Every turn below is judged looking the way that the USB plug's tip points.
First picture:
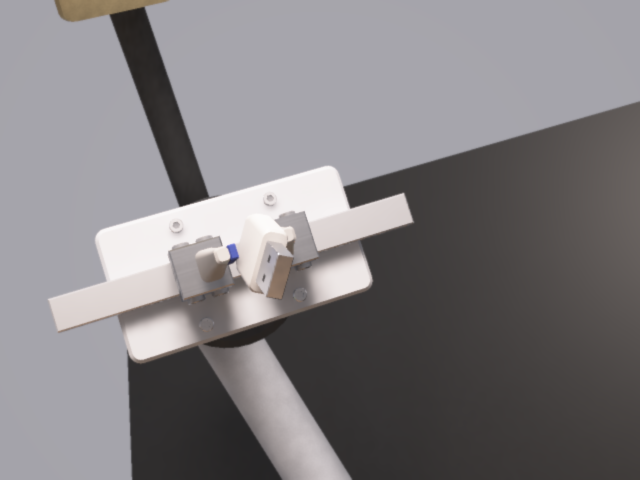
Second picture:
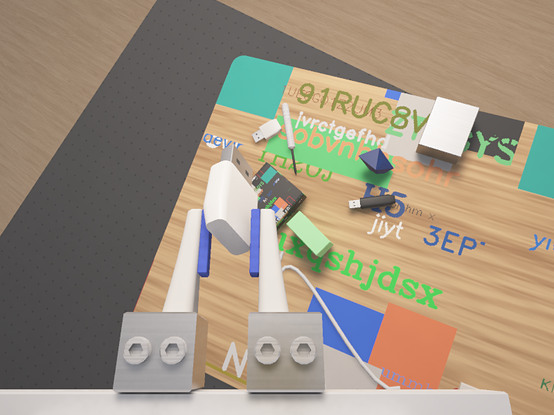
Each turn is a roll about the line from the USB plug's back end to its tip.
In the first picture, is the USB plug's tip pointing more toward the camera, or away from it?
Toward
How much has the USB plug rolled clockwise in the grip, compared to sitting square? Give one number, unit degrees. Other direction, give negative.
-29
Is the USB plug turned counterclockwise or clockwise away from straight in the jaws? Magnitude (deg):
29° counterclockwise
